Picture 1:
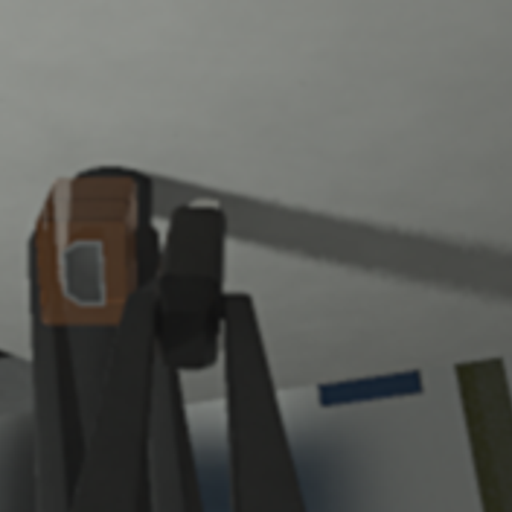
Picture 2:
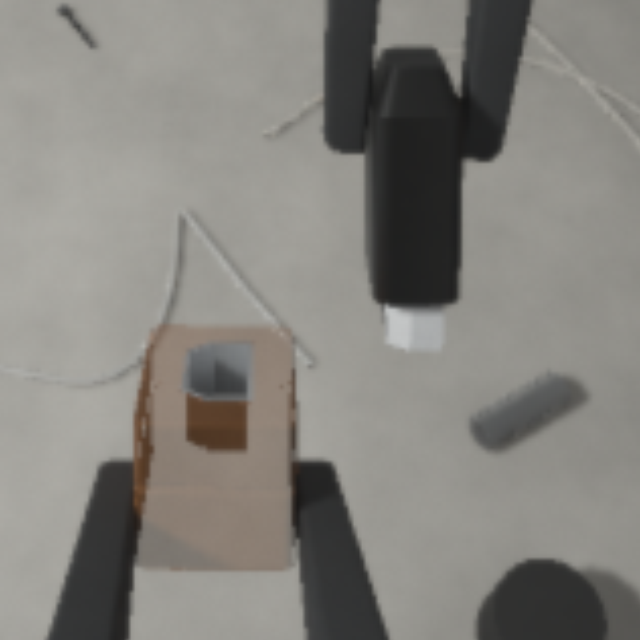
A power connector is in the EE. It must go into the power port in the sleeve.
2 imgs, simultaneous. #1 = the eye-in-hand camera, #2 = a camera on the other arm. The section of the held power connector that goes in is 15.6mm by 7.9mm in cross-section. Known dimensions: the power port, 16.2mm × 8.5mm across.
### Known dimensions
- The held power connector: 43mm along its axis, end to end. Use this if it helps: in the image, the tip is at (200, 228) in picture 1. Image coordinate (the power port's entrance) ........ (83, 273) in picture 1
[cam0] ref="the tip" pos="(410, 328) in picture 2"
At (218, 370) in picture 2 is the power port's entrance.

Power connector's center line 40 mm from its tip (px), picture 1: (185, 332)
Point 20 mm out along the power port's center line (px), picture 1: (68, 323)
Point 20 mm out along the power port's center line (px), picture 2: (219, 241)
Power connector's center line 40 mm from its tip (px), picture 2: (412, 76)
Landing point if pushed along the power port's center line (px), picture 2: (409, 332)
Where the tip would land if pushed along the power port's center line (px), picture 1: (200, 226)
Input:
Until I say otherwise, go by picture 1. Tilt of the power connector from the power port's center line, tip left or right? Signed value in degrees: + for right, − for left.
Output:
+3
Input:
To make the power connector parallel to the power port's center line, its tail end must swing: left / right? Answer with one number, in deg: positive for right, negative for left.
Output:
+3
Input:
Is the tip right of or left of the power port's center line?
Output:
Right
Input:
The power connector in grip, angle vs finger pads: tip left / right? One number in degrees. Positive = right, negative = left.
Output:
+5
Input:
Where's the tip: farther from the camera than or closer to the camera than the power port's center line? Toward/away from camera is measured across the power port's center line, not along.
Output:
Closer
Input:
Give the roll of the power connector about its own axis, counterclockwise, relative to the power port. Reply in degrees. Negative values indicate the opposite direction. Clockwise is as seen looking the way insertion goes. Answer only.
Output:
-2
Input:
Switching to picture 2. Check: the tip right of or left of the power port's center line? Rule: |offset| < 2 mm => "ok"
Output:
Right
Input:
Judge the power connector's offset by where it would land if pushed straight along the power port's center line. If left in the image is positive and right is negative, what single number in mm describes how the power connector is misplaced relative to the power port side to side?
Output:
-28.2 mm
